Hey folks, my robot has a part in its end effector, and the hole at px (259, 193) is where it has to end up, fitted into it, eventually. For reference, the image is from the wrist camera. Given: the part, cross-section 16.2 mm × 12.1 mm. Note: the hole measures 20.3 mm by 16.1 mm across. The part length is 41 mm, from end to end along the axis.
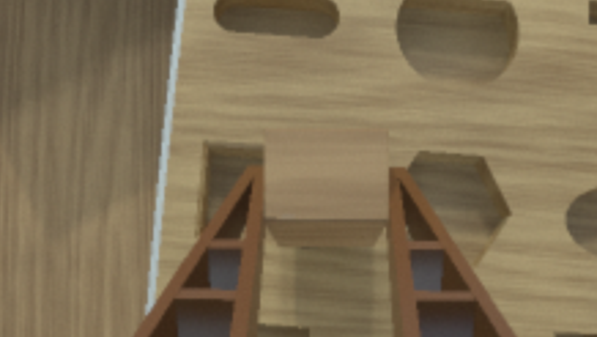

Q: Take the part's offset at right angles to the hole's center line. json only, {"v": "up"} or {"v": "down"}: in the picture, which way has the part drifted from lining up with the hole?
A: {"v": "down"}
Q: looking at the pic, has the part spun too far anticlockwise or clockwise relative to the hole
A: anticlockwise
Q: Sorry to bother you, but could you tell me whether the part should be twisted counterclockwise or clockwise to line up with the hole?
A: Clockwise
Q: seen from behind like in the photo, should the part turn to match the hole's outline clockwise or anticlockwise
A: clockwise
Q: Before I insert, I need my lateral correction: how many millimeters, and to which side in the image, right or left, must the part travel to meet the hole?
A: 12 mm, left
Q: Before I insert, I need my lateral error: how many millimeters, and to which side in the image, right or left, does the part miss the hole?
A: 12 mm, right
